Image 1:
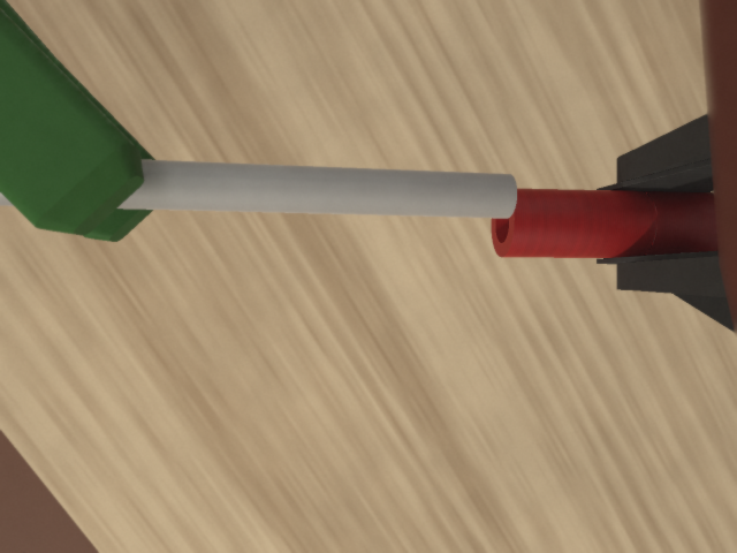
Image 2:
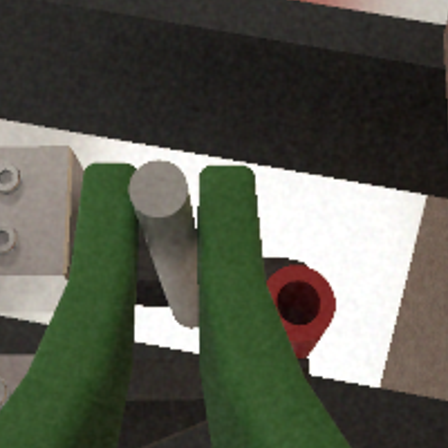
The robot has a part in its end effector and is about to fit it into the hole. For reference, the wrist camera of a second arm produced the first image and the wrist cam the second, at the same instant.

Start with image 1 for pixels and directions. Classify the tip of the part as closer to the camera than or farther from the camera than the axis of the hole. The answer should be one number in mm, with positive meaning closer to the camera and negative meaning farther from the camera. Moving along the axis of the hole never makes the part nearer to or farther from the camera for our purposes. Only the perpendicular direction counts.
12.4
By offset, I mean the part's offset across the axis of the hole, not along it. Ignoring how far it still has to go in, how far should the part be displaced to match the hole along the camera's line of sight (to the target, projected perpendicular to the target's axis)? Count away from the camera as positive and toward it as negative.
+12.4 mm
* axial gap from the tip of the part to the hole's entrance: 3.8 mm
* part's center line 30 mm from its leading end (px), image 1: [216, 186]
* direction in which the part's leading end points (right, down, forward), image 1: [0.98, 0.01, 0.17]
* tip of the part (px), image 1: [507, 196]
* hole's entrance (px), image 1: [502, 222]
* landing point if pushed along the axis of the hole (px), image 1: [542, 196]
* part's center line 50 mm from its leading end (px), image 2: [161, 198]
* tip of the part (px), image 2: [191, 308]
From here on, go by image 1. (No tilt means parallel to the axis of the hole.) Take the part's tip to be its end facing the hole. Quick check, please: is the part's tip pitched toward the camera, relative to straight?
No
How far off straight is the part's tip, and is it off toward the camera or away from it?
4°, away from the camera
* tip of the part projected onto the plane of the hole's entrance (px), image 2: [191, 313]
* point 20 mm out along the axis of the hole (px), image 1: [347, 220]
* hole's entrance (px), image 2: [298, 302]
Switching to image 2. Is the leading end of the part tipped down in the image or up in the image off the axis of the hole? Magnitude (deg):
0 deg
